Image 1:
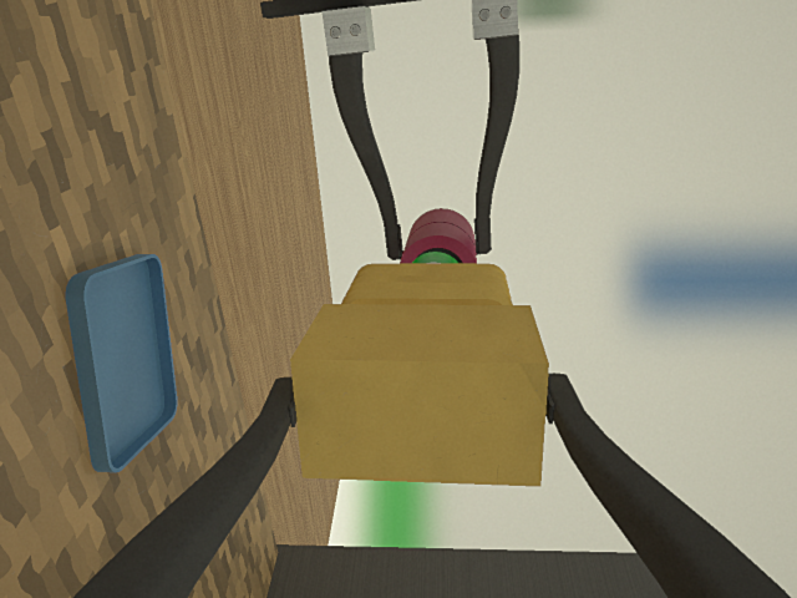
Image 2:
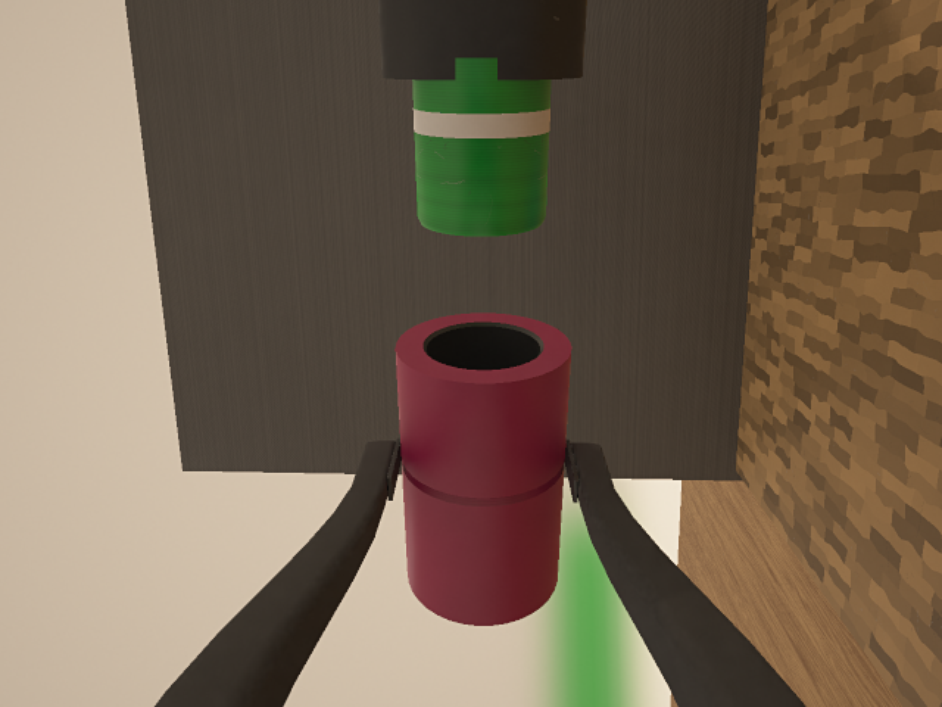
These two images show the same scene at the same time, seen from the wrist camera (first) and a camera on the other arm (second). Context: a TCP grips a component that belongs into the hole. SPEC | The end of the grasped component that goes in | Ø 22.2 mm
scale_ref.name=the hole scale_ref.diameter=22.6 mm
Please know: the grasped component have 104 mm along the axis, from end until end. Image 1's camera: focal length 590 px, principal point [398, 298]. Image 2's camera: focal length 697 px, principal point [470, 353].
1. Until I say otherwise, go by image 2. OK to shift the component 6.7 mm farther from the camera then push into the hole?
Yes. It's already straight, so go ahead.
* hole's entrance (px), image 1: [437, 274]
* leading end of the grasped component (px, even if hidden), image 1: [435, 278]
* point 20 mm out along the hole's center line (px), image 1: [436, 289]
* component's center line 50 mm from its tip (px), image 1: [429, 329]
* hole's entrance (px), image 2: [483, 344]
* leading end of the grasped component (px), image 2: [481, 221]
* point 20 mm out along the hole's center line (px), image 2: [483, 245]
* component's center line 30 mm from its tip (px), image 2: [481, 30]
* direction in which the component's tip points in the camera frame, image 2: [0.00, 0.91, 0.41]
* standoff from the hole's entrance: 26.3 mm
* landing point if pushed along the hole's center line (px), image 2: [481, 358]
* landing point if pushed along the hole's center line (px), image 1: [437, 259]

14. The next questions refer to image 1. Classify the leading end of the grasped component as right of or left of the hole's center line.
left

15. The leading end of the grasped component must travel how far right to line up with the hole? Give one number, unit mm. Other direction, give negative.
0.9
